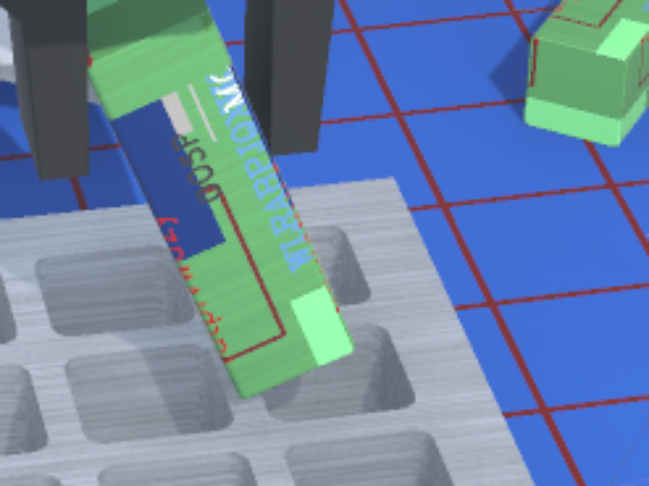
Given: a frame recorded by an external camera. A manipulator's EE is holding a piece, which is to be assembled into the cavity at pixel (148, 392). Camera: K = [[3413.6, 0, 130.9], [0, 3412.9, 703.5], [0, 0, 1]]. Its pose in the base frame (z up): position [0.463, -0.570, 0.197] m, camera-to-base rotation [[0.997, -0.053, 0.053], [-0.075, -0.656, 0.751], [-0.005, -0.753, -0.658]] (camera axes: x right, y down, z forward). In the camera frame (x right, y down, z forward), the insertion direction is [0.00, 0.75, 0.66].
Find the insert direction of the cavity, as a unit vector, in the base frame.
[0.00, 0.00, -1.00]
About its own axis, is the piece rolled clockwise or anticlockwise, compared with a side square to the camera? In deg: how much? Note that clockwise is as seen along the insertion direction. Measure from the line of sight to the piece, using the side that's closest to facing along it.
2° clockwise
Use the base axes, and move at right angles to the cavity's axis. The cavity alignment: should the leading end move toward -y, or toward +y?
-y
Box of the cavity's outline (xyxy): [60, 341, 237, 445]
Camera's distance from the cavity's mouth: 55.6 cm
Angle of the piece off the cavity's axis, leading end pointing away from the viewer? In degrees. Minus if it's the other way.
+3
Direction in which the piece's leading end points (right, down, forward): [0.37, 0.67, 0.64]
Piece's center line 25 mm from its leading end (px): (232, 225)
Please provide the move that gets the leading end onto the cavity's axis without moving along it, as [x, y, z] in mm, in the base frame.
[-22.7, -3.6, 0.0]
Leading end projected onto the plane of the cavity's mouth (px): (284, 373)
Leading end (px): (285, 342)
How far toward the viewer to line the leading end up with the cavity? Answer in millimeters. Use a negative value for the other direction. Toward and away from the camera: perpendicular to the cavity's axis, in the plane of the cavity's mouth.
+5.9
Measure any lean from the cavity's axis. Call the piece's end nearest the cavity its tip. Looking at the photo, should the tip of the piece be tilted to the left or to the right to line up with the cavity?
To the left.
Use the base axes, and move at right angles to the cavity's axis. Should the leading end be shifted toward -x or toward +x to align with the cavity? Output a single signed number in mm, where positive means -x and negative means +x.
+22.7
